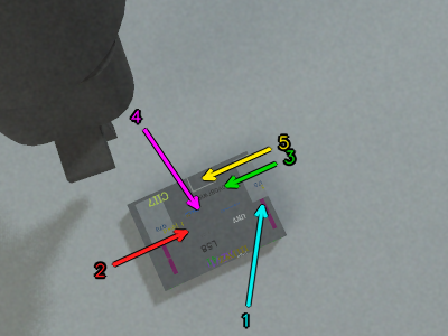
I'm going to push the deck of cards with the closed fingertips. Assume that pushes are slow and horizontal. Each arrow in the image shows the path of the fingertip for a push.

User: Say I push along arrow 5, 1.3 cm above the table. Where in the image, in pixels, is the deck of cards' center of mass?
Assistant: [206, 221]

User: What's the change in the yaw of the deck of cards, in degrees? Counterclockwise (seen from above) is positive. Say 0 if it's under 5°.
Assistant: 23
